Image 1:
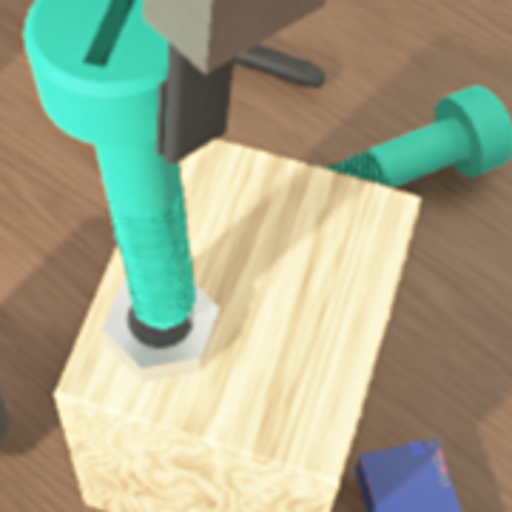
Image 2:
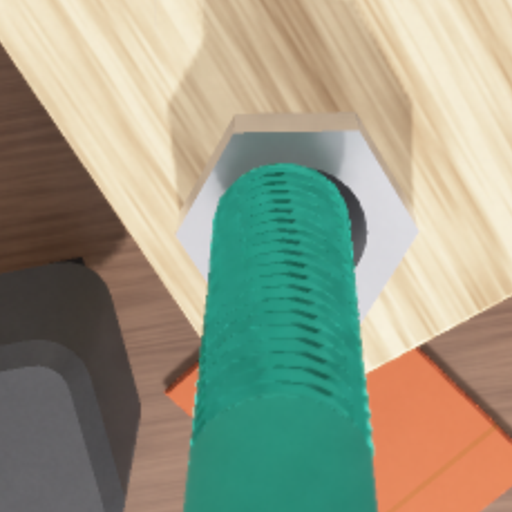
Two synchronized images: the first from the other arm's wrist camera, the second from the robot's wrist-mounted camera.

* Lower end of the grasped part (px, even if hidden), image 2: (281, 224)
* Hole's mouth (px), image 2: (297, 233)
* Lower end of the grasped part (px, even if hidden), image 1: (163, 298)

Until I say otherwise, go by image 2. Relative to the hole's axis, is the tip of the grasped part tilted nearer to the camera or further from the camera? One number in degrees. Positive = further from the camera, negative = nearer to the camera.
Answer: -3.5

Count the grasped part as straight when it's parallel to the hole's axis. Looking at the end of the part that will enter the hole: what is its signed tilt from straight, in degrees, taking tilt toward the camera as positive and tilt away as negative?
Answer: 3.5°
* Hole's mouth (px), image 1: (160, 318)
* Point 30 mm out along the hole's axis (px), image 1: (157, 254)
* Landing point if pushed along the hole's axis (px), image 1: (164, 306)

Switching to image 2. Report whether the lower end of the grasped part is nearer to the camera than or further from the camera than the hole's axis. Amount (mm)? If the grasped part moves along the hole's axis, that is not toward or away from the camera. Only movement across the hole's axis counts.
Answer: 2.7 mm nearer

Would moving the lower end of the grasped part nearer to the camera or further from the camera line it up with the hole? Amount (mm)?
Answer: 2.7 mm further
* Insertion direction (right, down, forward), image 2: [-0.01, -0.38, 0.93]
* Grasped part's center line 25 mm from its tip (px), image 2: (281, 325)

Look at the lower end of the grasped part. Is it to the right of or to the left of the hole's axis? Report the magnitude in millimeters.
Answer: 1.8 mm left

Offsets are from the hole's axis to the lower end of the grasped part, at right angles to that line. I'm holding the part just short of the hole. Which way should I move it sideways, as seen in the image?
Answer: Right.
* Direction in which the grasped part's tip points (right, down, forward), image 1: [0.09, 0.32, 0.94]
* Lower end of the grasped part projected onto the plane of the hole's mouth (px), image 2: (281, 212)

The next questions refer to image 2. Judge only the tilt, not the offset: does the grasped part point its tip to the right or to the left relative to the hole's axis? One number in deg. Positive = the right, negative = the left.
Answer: 0.5
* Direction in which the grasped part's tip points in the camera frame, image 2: [0.00, -0.43, 0.90]
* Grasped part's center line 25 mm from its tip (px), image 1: (155, 247)
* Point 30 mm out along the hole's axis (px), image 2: (302, 340)
